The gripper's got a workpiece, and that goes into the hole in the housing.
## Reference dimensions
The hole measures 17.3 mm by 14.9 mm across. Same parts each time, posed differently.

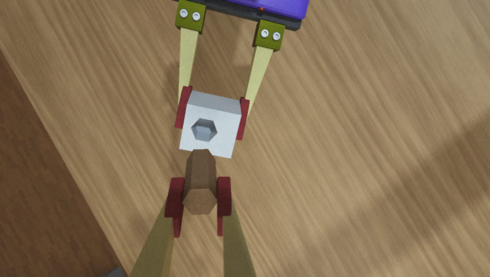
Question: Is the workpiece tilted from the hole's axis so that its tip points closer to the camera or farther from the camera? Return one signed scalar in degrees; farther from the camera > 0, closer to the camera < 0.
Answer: 0
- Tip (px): [201, 160]

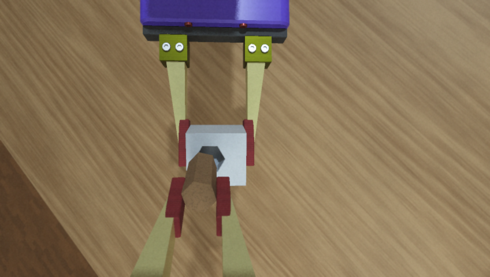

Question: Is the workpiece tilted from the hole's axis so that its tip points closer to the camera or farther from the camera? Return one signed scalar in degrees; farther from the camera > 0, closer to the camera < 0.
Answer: -5
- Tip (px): [202, 165]

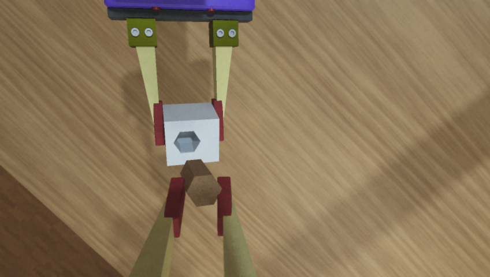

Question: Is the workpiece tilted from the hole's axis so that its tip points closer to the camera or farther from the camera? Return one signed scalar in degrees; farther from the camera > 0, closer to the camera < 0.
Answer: 18
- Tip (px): [194, 171]

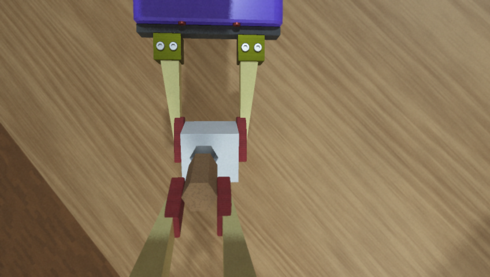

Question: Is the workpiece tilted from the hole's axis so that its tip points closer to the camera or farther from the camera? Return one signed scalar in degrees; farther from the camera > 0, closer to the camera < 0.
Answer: 0
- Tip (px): [203, 165]

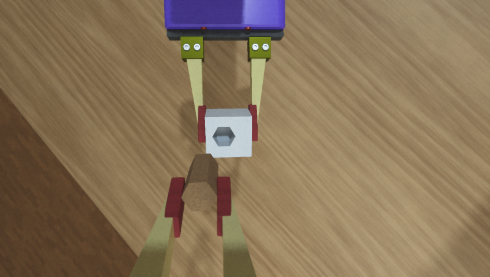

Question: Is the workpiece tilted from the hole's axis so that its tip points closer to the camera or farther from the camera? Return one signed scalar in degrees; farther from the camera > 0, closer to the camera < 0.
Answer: 0
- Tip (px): [204, 165]

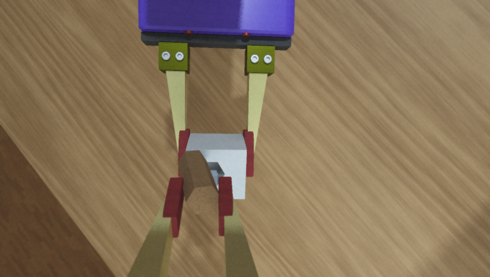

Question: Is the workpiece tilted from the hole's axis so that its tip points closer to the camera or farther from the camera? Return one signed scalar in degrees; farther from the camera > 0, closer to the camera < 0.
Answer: -3
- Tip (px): [192, 161]

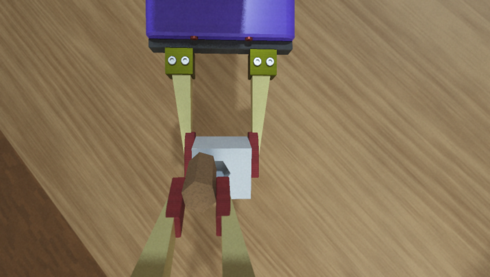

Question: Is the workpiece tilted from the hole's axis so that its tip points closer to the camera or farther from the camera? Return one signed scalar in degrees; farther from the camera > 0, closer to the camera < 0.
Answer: -3
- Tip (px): [202, 165]

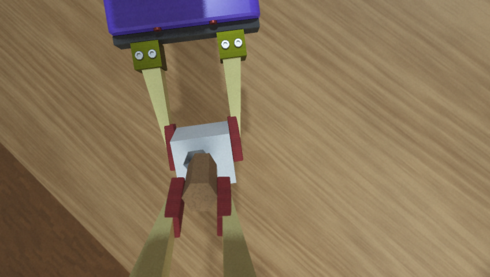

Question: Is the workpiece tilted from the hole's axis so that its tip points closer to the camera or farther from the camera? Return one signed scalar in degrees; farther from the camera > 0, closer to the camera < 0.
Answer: 0
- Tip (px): [202, 164]
